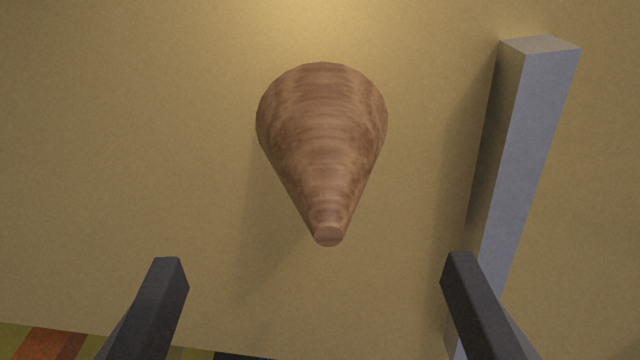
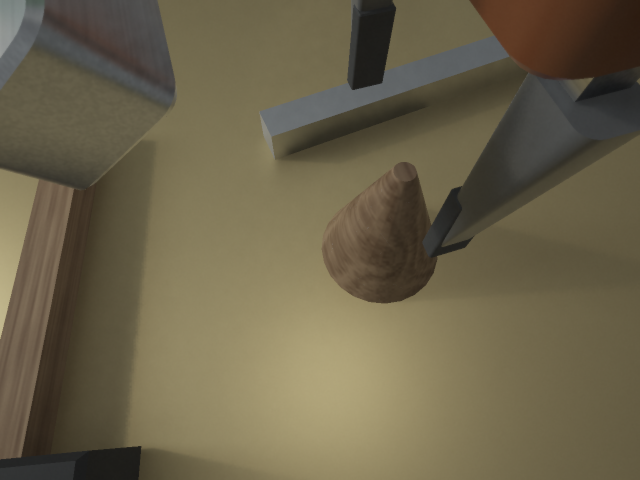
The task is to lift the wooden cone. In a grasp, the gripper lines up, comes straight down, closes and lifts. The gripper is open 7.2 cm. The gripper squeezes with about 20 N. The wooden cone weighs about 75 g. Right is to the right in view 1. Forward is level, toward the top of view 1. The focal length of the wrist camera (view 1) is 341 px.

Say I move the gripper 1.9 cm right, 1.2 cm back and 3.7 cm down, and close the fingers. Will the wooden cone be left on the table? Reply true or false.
false

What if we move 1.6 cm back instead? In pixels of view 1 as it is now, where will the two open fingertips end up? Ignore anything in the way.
[197, 305] and [432, 300]

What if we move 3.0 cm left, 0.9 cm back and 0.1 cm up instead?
[86, 298] and [336, 293]

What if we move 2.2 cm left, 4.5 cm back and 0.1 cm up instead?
[150, 359] and [355, 354]

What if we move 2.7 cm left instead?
[86, 274] and [346, 269]
